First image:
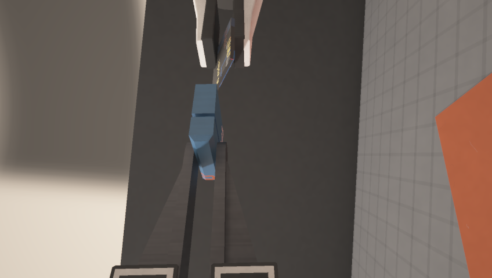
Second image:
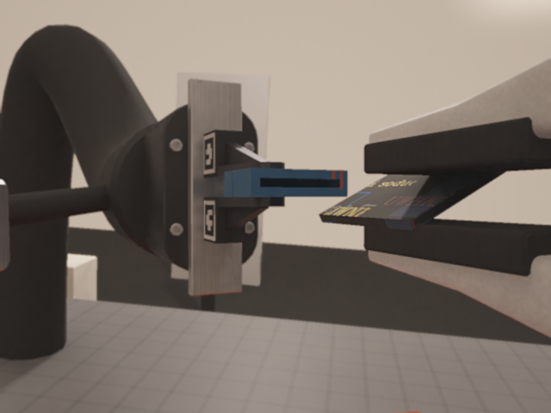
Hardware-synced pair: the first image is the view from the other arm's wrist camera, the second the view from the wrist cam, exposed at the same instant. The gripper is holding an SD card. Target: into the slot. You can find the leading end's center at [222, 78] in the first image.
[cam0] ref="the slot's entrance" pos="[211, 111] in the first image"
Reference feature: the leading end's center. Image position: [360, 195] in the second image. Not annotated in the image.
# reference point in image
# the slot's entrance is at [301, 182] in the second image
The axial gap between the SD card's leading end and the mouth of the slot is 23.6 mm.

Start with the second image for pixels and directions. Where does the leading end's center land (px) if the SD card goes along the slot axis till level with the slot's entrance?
[312, 195]
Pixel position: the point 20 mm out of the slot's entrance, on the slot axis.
[339, 180]
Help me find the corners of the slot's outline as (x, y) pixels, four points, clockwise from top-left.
[259, 177], [339, 179], [339, 187], [260, 187]
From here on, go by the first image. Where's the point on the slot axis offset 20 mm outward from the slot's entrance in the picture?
[213, 77]
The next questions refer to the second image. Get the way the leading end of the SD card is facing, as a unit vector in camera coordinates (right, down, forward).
[-0.41, -0.02, 0.91]
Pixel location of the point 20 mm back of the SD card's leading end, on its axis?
[416, 194]
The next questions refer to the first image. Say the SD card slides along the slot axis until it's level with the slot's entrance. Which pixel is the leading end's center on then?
[220, 116]
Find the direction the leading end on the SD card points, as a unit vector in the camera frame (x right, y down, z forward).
[0.02, 0.82, -0.58]
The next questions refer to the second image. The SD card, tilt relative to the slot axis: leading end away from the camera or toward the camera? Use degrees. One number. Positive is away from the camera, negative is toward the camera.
0.0
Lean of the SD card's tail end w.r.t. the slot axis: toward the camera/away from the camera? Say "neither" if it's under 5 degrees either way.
neither
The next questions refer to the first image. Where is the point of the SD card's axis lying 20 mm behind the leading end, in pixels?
[223, 51]
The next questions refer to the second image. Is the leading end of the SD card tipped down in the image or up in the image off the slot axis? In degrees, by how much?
0.0 degrees
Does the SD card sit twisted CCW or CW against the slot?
It sits twisted 26.1° CCW.
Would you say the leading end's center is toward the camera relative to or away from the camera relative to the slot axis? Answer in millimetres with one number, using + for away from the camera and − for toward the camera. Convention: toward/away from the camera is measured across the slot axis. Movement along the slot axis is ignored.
3.4
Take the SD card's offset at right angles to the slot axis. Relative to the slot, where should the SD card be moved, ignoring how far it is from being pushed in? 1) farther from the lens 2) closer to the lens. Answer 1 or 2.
2
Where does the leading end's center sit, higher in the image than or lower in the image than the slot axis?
lower
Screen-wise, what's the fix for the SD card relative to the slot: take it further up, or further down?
Take it further up on the screen.
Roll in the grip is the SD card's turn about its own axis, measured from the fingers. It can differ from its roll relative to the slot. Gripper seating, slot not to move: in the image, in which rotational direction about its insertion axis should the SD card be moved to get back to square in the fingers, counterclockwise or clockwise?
Clockwise
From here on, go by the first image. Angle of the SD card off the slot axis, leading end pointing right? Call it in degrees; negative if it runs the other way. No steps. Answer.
0.0
